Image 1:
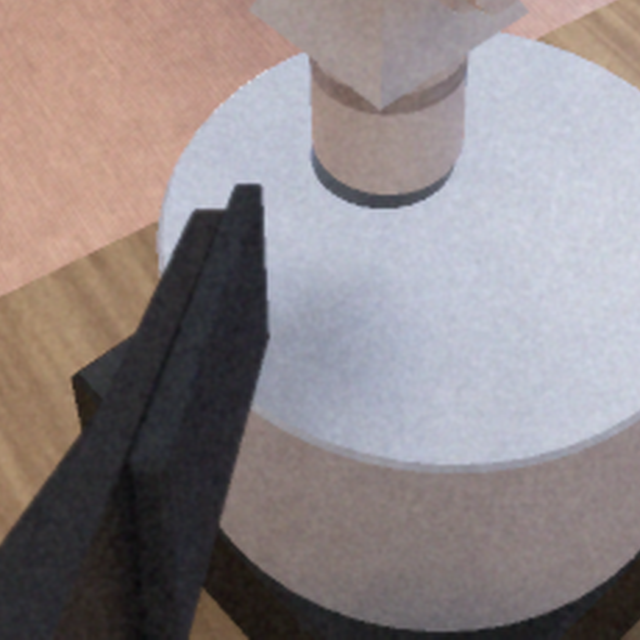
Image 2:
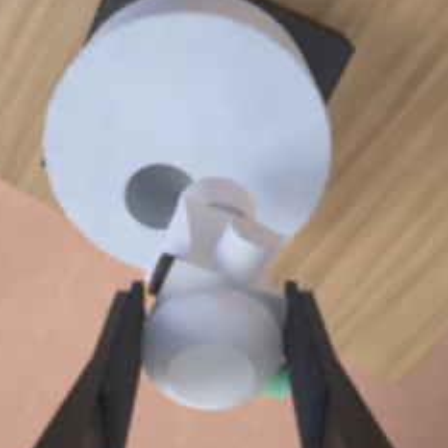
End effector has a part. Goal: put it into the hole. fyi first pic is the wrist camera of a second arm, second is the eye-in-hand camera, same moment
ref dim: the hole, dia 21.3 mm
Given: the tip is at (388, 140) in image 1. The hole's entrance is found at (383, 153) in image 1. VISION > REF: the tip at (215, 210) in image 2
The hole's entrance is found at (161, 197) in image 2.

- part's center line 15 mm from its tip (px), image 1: (388, 55)
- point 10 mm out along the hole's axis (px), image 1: (384, 105)
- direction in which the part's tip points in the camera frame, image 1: [-0.02, 0.77, 0.64]
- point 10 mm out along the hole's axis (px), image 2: (158, 214)
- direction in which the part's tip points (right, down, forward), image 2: [0.05, -0.46, 0.89]
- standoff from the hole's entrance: 20.7 mm
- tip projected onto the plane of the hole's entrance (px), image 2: (215, 175)
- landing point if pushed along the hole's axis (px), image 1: (386, 244)
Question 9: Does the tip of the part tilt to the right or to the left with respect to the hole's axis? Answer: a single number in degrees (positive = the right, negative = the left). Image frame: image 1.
0
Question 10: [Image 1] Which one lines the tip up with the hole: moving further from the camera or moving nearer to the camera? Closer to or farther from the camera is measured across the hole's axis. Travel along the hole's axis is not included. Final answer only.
further
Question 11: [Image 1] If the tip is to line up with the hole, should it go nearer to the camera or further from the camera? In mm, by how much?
17.1 mm further
